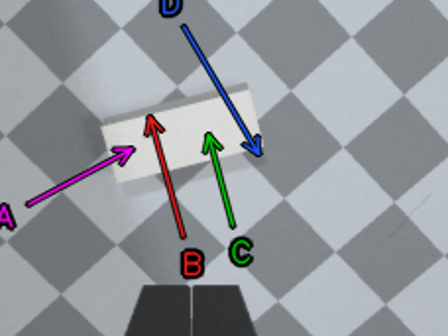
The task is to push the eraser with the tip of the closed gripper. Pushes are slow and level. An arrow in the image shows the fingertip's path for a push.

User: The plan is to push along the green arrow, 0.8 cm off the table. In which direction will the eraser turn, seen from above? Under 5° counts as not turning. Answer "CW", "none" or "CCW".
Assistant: CCW

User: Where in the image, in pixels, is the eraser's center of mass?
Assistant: (182, 132)

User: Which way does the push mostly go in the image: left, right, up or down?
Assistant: up

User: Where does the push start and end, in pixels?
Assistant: From (232, 226) to (208, 135)
